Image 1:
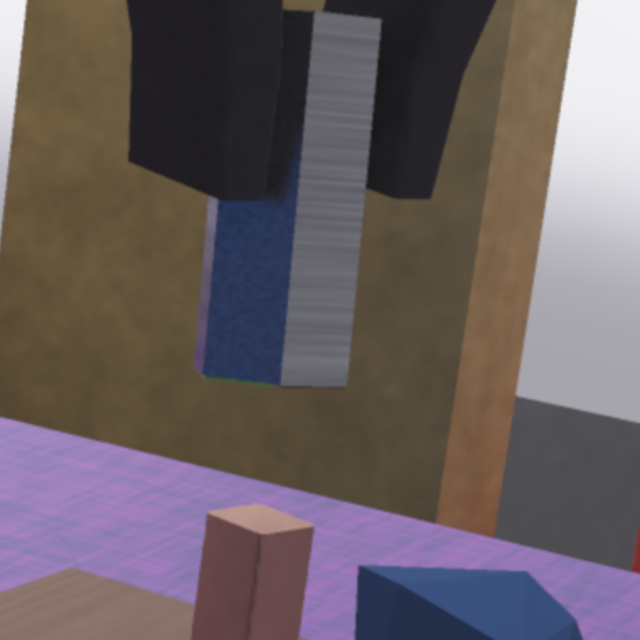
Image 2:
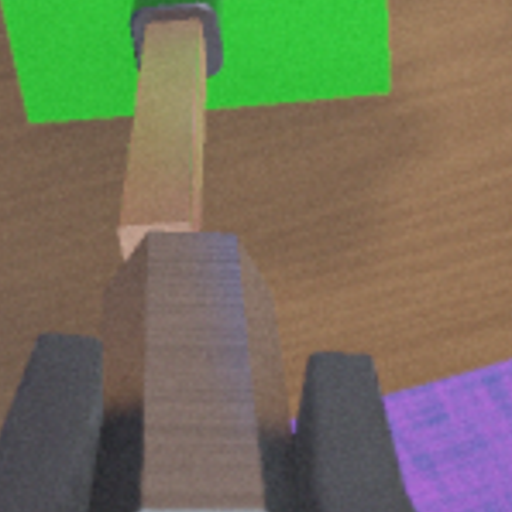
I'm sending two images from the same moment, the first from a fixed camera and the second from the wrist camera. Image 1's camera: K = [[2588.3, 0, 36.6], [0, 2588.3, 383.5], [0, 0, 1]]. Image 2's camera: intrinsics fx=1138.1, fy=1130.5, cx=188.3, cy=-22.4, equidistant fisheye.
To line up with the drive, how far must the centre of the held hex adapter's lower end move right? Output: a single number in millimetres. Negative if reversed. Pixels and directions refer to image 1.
1
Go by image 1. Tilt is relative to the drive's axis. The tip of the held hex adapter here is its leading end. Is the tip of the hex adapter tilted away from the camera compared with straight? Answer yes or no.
no
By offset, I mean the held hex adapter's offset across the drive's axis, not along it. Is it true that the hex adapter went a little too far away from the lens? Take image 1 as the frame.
Yes
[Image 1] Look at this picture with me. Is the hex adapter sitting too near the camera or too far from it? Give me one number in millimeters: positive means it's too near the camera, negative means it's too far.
-8 mm
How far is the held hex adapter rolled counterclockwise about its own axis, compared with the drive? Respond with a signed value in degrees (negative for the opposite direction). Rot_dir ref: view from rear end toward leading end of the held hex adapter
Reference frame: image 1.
-9.8
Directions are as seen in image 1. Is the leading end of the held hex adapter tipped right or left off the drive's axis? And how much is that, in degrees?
Right, 2.5 degrees
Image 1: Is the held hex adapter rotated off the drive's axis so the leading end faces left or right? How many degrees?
Right, 2.5 degrees
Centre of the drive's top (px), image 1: (260, 518)
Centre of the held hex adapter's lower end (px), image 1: (268, 379)
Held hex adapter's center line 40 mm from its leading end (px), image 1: (299, 45)
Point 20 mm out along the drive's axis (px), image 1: (283, 355)
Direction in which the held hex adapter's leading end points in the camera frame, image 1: [-0.08, 0.99, 0.10]
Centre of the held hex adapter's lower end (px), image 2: (188, 291)
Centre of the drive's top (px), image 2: (158, 251)
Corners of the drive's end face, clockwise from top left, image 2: (117, 226), (190, 221), (198, 275), (128, 280)
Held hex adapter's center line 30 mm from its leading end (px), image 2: (194, 469)
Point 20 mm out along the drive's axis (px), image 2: (149, 360)
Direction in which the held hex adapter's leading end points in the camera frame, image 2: [-0.02, -0.34, 0.94]
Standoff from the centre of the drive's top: 15 mm
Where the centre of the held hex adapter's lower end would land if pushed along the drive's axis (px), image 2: (192, 212)
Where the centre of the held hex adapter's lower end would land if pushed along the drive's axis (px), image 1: (252, 499)
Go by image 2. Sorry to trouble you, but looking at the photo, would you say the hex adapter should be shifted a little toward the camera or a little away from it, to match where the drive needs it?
away
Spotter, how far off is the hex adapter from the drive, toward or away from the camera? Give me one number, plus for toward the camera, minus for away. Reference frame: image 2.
+7 mm
